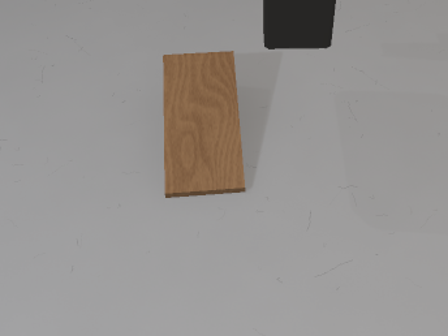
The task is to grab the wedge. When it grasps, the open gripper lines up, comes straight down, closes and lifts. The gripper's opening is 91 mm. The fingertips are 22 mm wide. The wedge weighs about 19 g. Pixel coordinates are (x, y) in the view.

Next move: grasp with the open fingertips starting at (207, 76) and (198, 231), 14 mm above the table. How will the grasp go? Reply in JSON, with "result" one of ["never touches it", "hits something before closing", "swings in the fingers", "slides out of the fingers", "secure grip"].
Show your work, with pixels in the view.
Way in: a finger hits the wedge at (186, 56).
Answer: {"result": "hits something before closing"}
